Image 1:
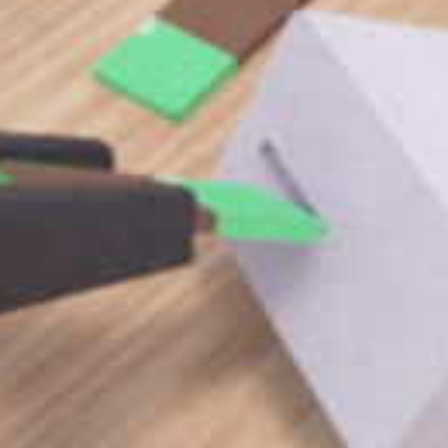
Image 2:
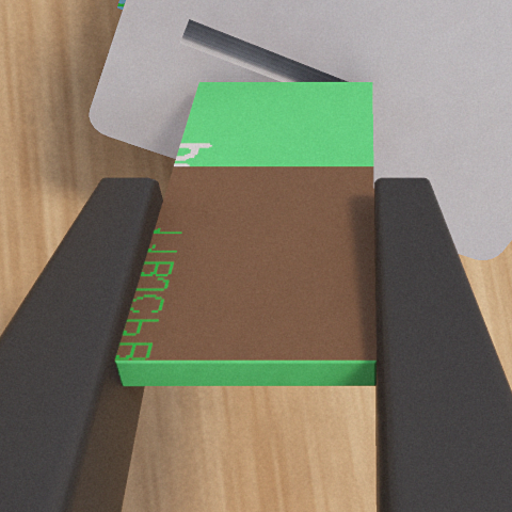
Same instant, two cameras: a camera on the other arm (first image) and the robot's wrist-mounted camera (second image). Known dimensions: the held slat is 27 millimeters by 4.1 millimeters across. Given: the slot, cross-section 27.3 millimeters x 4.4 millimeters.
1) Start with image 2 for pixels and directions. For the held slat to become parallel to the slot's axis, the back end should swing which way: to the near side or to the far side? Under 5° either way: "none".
none
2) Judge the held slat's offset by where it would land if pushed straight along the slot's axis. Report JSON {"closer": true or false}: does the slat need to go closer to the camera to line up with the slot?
{"closer": true}
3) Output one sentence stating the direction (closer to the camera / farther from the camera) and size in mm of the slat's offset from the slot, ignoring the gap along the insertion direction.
The slat is 3.7 mm farther from the camera.
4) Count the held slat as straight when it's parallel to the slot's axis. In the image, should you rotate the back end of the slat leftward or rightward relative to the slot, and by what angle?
Rightward, 3.4°
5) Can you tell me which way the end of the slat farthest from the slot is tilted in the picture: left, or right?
Left
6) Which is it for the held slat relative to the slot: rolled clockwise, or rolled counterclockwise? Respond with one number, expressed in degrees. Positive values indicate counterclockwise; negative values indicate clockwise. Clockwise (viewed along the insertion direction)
26.2
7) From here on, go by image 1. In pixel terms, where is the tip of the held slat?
[286, 213]
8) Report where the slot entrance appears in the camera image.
[291, 190]
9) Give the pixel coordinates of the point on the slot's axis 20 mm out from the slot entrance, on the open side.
[203, 186]
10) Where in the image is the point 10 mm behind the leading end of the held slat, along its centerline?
[242, 209]
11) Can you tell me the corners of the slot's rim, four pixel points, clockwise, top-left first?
[265, 136], [326, 229], [317, 246], [257, 153]
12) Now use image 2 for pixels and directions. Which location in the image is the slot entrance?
[269, 63]
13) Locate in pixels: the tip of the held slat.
[286, 92]
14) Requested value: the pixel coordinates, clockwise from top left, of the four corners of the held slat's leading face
[199, 81], [372, 81], [372, 103], [202, 103]
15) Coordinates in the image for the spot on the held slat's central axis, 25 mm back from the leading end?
[273, 188]
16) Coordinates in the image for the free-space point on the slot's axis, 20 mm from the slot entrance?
[264, 138]
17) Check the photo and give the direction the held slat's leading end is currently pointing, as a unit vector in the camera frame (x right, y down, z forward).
[0.00, -0.63, 0.78]
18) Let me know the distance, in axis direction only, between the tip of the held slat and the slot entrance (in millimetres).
2.1
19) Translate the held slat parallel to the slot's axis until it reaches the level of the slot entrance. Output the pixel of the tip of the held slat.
[287, 85]
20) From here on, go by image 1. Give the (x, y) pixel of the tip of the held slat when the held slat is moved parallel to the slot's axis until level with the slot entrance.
[295, 213]
